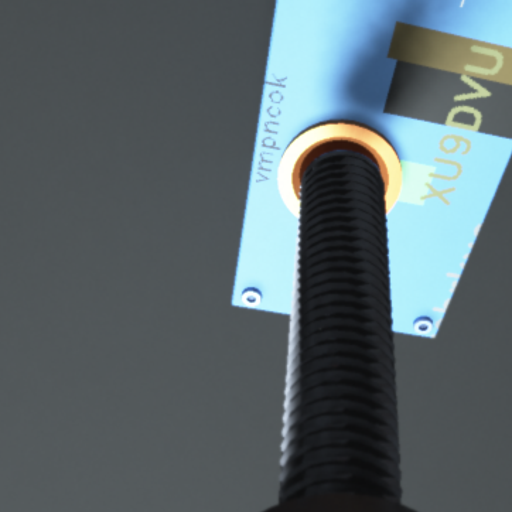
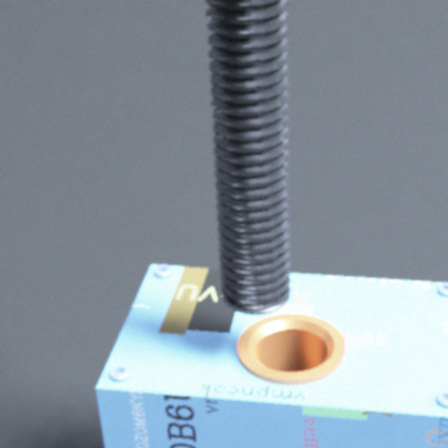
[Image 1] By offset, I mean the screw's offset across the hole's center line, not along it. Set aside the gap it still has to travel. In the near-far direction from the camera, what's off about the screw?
It's too near the camera.
